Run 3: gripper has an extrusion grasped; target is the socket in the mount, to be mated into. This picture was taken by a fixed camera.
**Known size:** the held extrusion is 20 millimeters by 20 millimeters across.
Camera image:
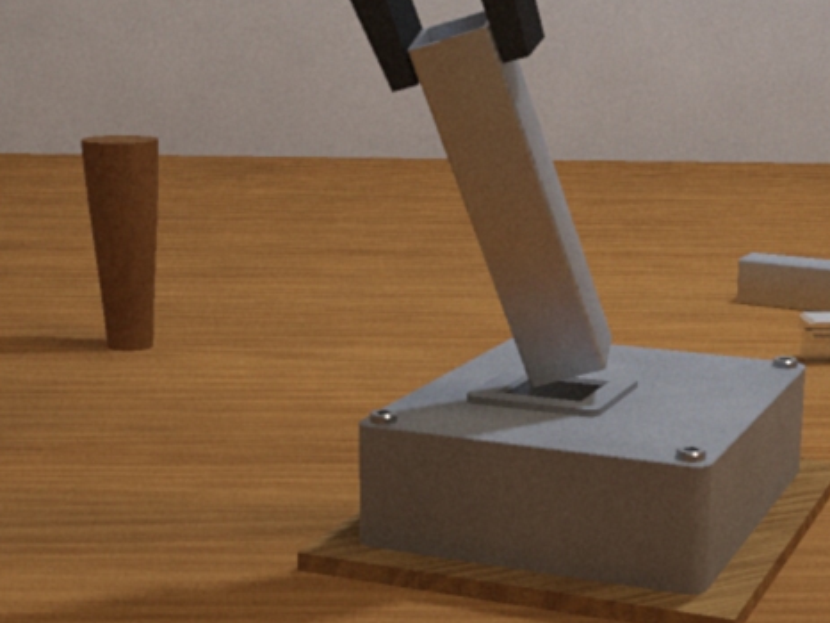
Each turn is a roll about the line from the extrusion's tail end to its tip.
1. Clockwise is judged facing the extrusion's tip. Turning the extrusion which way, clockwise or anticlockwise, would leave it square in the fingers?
Anticlockwise
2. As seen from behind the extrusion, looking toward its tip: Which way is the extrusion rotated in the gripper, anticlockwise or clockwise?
Anticlockwise
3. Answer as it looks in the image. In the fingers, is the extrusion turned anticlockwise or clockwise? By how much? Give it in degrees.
8 degrees anticlockwise
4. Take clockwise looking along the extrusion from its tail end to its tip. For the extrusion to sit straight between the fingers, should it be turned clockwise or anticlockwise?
Clockwise
